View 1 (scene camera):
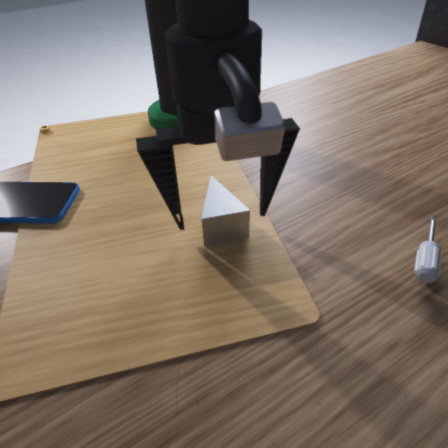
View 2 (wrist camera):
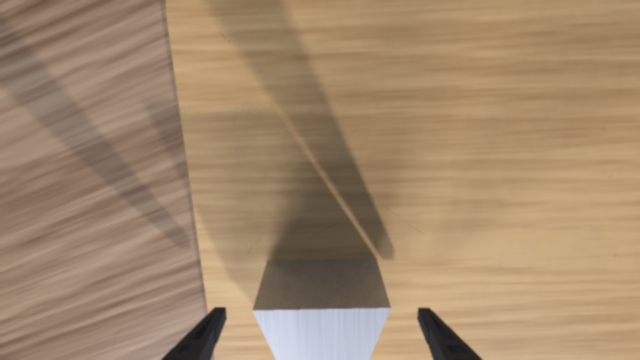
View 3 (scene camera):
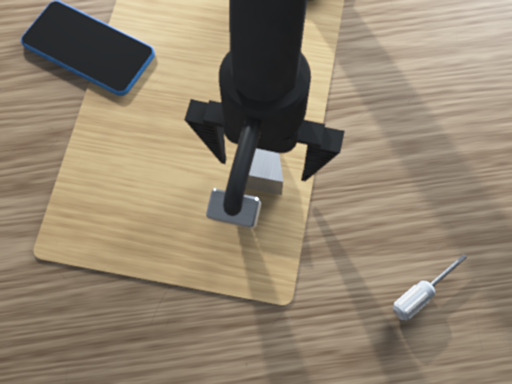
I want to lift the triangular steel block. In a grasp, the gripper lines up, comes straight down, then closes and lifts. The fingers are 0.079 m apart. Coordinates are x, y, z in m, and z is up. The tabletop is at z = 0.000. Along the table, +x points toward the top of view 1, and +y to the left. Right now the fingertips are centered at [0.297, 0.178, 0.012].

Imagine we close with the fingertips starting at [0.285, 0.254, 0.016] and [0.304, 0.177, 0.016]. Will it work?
No
